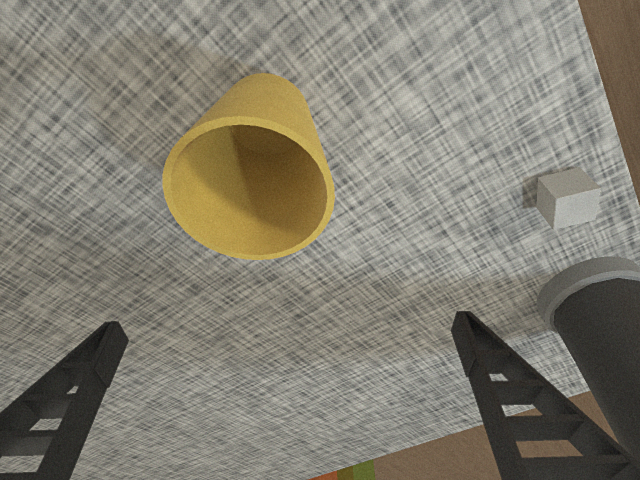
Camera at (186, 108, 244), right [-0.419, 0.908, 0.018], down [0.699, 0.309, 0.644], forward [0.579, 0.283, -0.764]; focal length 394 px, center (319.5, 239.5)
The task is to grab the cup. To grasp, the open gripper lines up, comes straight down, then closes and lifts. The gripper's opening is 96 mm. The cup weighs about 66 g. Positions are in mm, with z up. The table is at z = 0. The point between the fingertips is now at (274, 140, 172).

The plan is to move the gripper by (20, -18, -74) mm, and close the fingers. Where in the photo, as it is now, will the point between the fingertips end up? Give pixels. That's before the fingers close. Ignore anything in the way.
(241, 208)

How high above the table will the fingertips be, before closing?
98 mm

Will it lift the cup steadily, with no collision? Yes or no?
No
